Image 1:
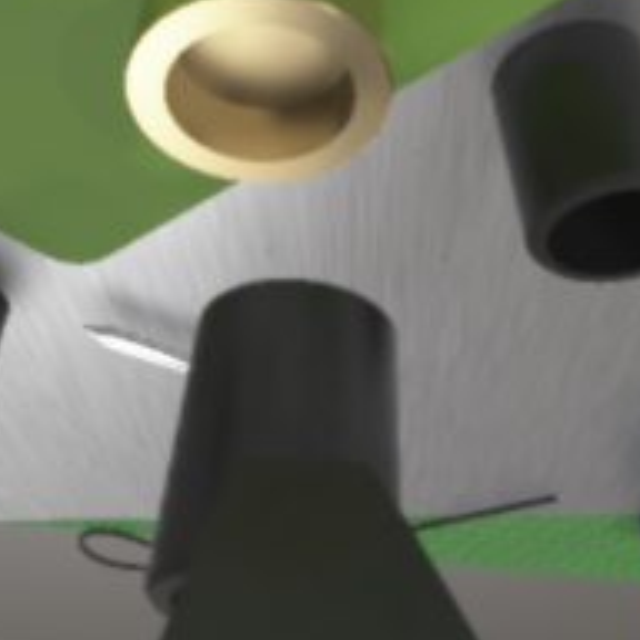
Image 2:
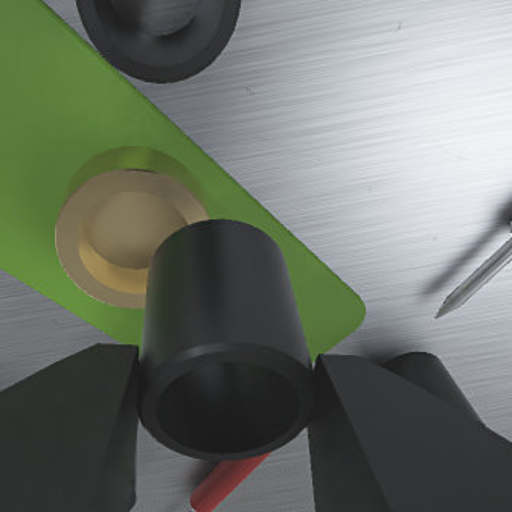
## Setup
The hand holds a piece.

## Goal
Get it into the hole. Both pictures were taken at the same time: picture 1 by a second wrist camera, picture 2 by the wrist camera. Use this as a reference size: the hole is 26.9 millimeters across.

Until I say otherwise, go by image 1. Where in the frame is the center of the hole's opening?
(259, 99)
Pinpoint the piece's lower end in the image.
(297, 339)
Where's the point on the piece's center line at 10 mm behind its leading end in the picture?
(290, 411)
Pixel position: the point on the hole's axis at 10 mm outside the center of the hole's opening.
(256, 152)
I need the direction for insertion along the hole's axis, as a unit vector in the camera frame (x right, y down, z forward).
[0.01, -0.72, 0.69]
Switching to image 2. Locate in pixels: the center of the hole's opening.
(135, 245)
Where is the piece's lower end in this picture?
(217, 280)
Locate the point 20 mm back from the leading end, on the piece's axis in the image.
(223, 355)
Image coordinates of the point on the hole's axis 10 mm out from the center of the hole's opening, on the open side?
(135, 267)
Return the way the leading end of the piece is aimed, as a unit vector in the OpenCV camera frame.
[-0.03, -0.67, 0.74]
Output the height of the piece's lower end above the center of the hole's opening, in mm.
27.6
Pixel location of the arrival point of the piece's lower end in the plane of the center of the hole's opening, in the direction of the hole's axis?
(203, 215)
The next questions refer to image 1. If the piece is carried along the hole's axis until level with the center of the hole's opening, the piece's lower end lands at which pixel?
(299, 176)
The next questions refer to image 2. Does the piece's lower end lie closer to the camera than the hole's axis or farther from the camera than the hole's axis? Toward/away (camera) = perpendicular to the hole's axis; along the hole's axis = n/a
Closer
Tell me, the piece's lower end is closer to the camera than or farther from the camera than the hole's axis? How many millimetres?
6.4 mm closer
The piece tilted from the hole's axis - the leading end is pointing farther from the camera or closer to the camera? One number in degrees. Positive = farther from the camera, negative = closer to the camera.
-4
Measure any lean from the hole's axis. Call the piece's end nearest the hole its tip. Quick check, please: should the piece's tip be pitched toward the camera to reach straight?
No
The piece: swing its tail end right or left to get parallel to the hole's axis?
Right
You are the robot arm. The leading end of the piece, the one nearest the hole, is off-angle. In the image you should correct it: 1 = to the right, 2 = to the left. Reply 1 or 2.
2
